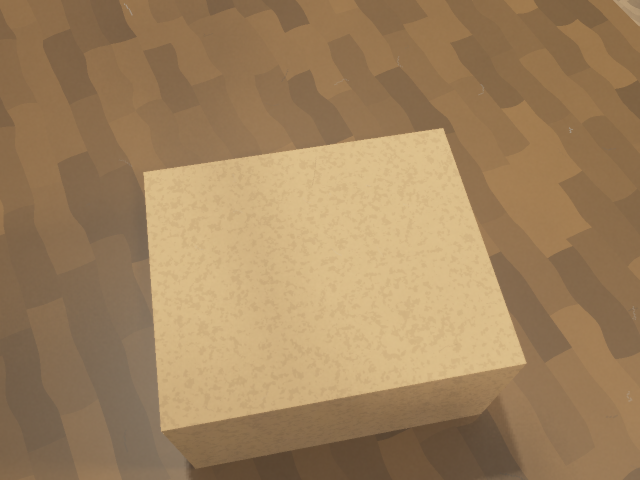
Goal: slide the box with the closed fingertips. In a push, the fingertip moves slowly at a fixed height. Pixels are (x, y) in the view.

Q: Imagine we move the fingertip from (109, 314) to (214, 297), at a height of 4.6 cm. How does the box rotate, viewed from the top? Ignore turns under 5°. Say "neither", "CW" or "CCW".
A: neither
